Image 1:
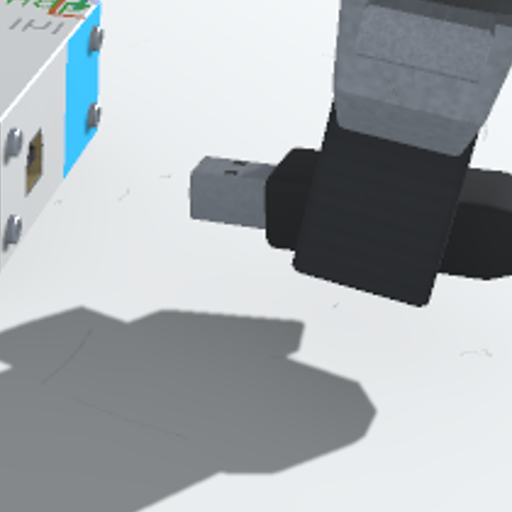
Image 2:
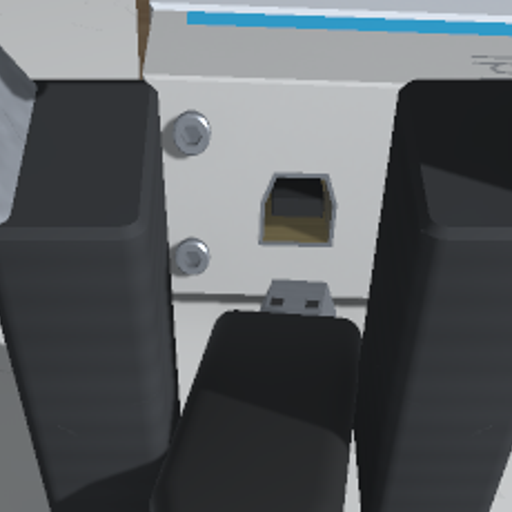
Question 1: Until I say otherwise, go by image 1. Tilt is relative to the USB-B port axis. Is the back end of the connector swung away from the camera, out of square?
No
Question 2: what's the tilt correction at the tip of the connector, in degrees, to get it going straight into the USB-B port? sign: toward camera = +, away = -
+9.9°
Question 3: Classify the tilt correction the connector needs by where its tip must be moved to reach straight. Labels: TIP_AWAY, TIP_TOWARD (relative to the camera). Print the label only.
TIP_TOWARD
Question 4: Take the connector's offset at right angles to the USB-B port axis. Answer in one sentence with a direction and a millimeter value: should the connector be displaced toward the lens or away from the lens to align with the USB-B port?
It should be displaced 1.3 mm away from the lens.
